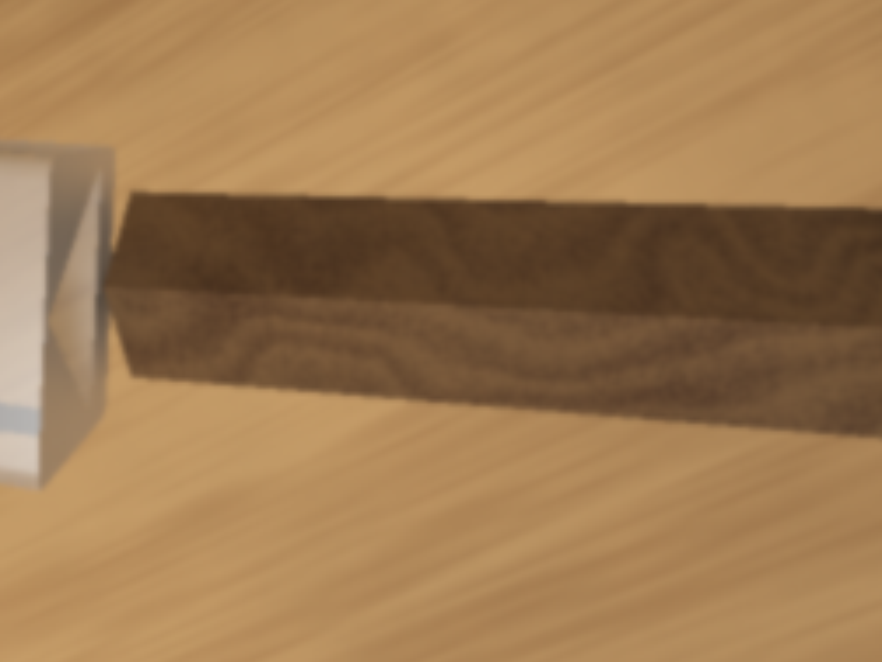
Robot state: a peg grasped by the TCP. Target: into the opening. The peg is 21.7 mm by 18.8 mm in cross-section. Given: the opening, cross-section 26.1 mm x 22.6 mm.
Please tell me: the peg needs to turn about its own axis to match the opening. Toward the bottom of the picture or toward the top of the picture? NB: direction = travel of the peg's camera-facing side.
down

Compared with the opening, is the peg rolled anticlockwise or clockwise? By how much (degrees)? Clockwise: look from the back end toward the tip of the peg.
clockwise, 6°

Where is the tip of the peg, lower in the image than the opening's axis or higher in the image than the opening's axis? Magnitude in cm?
higher, 0.20 cm

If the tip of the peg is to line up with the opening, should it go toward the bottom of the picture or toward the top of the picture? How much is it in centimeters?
down, 0.20 cm

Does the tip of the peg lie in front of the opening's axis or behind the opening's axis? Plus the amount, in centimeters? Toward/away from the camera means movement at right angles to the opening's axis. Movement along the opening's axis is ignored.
behind, 1.97 cm

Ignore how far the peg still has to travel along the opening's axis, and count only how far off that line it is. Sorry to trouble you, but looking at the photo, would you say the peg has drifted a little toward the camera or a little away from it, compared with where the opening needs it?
away

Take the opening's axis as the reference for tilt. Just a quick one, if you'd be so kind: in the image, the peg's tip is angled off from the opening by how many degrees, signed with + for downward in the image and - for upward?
+3°
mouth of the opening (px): (81, 299)
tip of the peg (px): (122, 284)
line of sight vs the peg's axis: 81°

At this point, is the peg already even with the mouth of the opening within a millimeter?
yes
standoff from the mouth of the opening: 0.08 cm
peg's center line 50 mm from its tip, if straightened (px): (648, 341)
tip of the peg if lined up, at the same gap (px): (89, 300)
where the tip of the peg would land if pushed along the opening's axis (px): (115, 283)
